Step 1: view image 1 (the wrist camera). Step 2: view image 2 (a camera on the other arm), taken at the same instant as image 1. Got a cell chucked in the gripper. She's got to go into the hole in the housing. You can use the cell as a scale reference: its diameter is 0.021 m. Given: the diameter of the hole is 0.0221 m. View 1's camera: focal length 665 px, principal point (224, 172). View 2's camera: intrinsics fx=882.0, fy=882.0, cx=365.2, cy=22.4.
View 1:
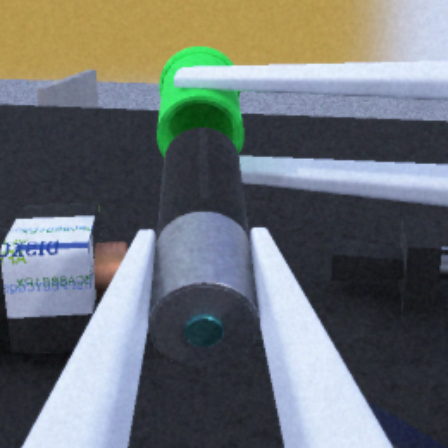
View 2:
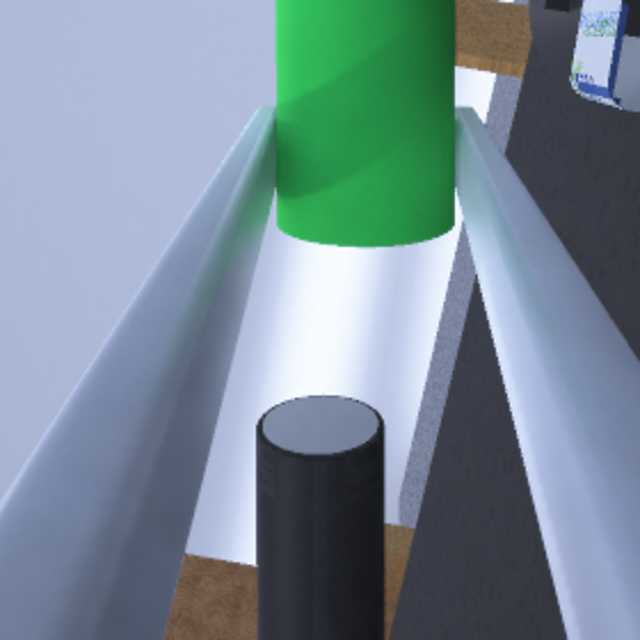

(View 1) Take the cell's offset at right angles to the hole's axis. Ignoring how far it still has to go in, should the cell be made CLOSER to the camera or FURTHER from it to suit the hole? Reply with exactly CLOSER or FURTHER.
FURTHER
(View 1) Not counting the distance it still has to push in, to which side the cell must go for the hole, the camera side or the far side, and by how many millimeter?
To the far side, 7.4 mm.
